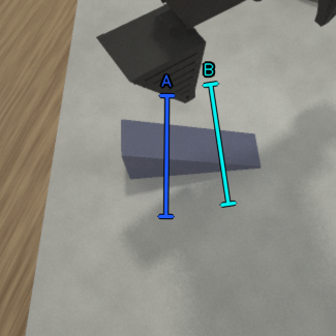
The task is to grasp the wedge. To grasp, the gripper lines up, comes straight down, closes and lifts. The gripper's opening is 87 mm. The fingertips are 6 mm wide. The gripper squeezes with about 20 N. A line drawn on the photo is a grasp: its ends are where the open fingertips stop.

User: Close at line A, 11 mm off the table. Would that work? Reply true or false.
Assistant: true
